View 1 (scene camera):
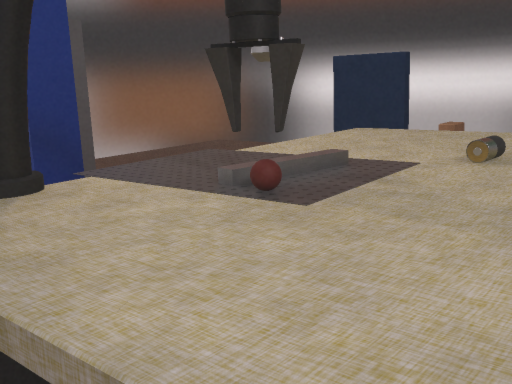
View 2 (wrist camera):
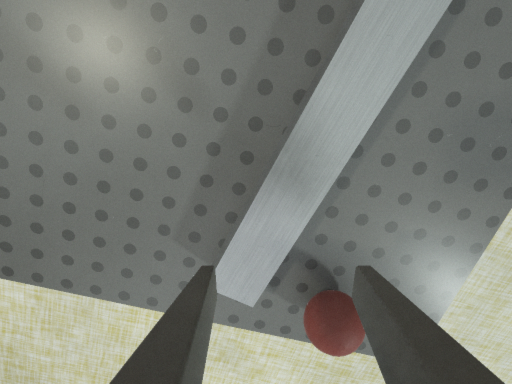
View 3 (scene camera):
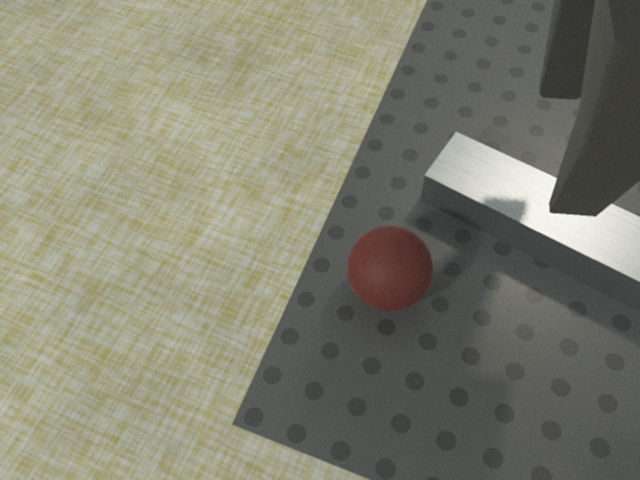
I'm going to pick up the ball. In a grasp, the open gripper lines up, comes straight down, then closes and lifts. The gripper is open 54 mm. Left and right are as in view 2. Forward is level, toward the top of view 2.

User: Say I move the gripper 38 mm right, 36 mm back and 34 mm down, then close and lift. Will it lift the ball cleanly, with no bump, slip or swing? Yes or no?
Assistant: No

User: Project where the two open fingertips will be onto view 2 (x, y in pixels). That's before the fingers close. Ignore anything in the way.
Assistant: [297, 294] and [395, 294]
